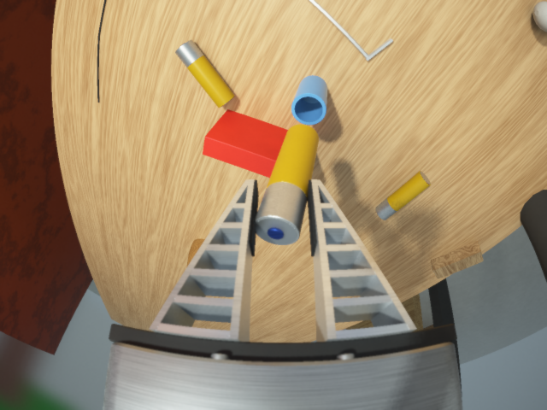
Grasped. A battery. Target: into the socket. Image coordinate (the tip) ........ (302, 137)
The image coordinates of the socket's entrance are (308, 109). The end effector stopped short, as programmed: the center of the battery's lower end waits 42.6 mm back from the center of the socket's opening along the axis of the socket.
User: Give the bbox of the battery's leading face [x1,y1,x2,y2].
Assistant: [286, 123, 318, 151]

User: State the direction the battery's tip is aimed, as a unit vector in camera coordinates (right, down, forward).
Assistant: [0.21, -0.72, 0.67]

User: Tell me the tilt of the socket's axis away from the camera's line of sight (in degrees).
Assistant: 23 deg

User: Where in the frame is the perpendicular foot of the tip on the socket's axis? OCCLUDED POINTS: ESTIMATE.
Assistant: (302, 138)

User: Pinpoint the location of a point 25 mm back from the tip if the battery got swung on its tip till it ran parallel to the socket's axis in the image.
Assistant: (297, 162)

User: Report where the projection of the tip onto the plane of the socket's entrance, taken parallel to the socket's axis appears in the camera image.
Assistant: (308, 109)

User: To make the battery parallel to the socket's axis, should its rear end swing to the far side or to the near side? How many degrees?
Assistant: near side, 5 deg

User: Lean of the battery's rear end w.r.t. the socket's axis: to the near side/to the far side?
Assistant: far side

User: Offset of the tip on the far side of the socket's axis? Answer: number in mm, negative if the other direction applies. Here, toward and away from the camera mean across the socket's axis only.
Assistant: -0.5
